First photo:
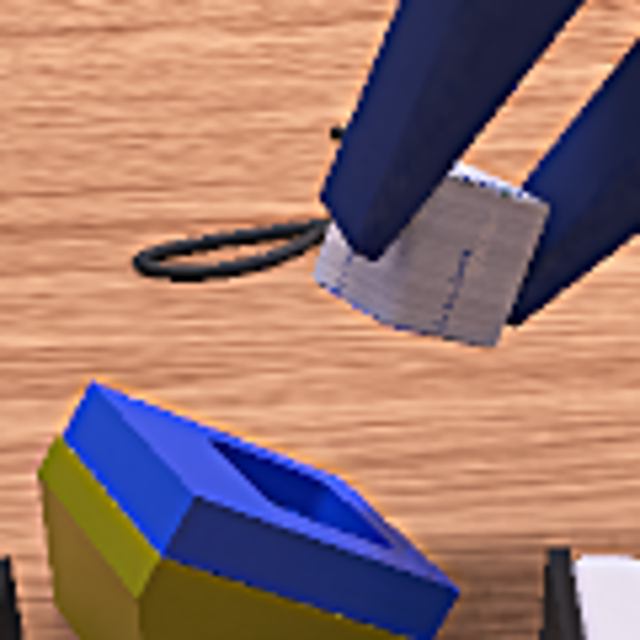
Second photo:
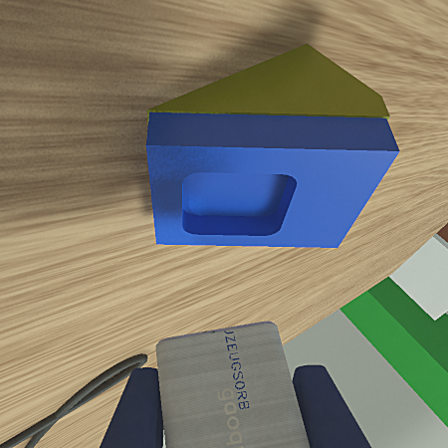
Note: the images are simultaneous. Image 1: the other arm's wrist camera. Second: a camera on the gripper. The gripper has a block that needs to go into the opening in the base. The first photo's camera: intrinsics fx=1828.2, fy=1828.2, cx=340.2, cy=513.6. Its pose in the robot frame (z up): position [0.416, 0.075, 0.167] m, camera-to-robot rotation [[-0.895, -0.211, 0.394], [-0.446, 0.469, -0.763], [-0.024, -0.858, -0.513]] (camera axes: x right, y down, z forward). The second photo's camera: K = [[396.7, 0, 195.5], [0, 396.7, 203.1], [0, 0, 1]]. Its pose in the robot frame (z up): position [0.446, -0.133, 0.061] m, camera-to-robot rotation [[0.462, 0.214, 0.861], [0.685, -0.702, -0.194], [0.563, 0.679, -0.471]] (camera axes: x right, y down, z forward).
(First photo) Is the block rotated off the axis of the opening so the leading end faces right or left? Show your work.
Leading end at (402, 315)
20 mm back along its center line: (446, 196)
If it were straight, that would be at (464, 205)
The difference has a component of 20.1 px left
At about 6.34 px/mm, that's 20.1 / 6.34 = 3.2 mm
Its back end leans asin(3.2 / 20) = 9° that way, so its leading end points right
So: Right
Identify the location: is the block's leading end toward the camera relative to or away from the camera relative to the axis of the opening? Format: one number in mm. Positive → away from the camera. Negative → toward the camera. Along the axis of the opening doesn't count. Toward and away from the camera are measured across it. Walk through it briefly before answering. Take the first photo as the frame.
The first photo: leading end at (402, 315), opening at (300, 492)
The second photo: leading end at (215, 343), opening at (235, 207)
Let g be the gap along the axis, d the offset away from the first photo's camera, and s the offset to the right in the first photo
s ≈ 0.3 mm
In the first photo it looks 32.8 mm out along the axis: 0.98 g + 0.2 d = 32.8
In the second photo it looks -6.3 mm across the axis (right is positive): -0.71 d - 0.7 s = -6.3
Solving: g = 31.7 mm, d = 8.6 mm
So: 8.6
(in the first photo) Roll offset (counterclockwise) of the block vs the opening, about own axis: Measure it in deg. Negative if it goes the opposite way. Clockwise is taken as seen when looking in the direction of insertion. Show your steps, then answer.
Across its leading end, its midline runs from (347, 302) to (455, 327)
Matched to the opening, that would run from (344, 301) to (457, 328)
So it's rolled about 3° counterclockwise
So: 3
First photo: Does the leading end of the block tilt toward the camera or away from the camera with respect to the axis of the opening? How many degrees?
4° away
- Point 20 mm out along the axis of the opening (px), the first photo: (361, 384)
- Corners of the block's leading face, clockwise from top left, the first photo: (309, 279), (417, 304), (496, 351), (386, 327)
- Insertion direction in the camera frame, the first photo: [-0.48, 0.85, 0.20]
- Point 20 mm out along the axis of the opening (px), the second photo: (240, 281)
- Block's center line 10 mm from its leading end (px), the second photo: (224, 393)
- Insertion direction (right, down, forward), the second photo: [0.01, -0.81, 0.59]
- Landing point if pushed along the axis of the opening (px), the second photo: (212, 221)
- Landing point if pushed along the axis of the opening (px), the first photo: (307, 484)
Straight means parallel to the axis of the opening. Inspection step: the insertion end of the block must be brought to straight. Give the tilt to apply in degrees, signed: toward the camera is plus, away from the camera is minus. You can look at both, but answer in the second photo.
-4°
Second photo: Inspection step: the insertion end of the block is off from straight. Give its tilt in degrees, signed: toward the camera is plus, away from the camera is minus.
4°
